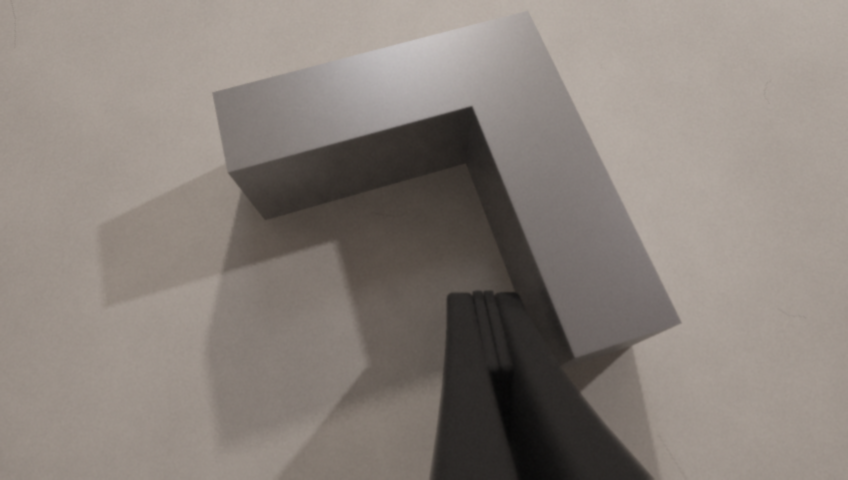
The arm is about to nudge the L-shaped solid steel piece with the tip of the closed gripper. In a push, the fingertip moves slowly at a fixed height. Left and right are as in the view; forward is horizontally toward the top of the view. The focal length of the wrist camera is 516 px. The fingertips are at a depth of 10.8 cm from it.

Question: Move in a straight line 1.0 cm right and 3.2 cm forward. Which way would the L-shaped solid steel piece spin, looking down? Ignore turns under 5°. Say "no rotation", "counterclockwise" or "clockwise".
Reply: counterclockwise
